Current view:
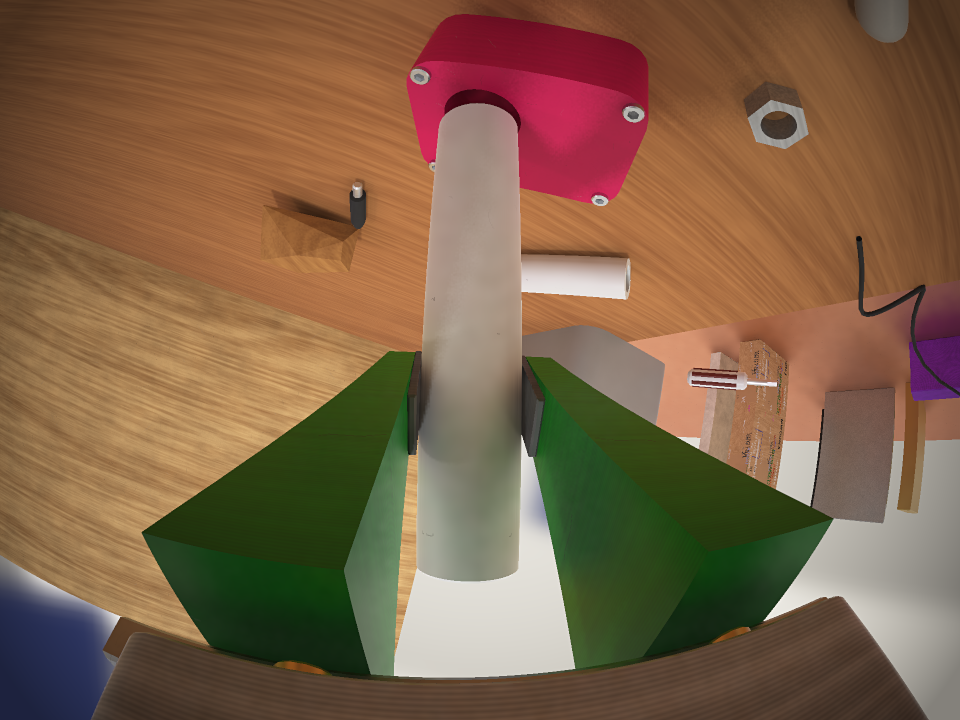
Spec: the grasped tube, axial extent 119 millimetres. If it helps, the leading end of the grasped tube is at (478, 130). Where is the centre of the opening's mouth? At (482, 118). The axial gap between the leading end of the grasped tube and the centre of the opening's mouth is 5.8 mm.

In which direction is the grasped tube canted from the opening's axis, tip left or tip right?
Left
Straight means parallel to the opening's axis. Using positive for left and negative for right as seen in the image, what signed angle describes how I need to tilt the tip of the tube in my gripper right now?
-13°
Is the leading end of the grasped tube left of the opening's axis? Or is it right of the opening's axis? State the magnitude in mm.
0 mm
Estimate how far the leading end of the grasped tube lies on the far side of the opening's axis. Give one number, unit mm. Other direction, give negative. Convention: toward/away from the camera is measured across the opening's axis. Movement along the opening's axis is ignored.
0
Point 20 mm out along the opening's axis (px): (464, 164)
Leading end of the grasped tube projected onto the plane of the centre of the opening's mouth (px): (482, 118)
